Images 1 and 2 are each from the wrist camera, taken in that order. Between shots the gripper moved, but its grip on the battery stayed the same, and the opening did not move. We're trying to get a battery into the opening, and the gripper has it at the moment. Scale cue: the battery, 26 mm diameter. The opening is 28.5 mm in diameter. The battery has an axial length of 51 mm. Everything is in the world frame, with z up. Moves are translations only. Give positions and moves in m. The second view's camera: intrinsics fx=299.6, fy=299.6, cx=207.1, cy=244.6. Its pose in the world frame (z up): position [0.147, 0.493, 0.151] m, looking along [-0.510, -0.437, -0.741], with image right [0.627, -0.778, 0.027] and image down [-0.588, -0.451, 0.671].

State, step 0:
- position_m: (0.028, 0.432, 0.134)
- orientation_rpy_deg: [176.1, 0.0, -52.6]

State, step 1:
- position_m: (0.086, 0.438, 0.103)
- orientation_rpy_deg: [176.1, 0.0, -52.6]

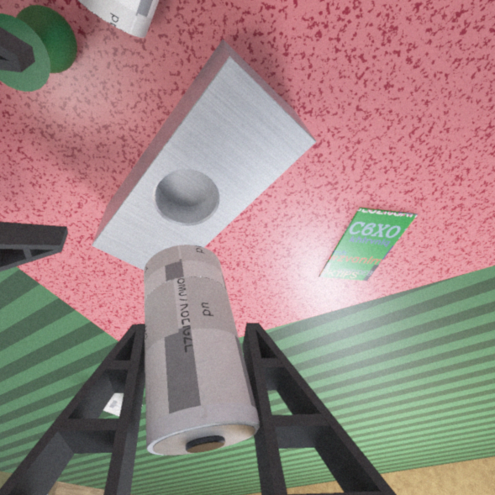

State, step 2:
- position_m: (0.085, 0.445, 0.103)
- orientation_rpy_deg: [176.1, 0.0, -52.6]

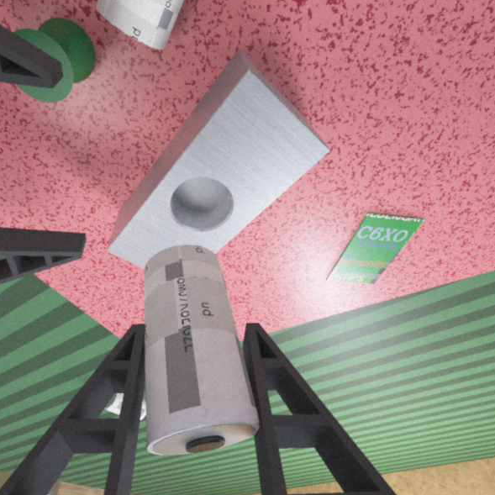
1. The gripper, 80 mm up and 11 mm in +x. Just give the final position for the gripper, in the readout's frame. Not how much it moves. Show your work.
Now at (0.085, 0.445, 0.103)
Move by (0.011, 0.000, 0.080)
x: 0.085 + 0.011 = 0.096
y: 0.445 + 0.000 = 0.445
z: 0.103 + 0.080 = 0.183
Final answer: (0.096, 0.445, 0.183)
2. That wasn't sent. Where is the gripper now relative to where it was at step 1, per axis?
(-0.001, 0.007, 0.000)
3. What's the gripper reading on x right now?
0.085
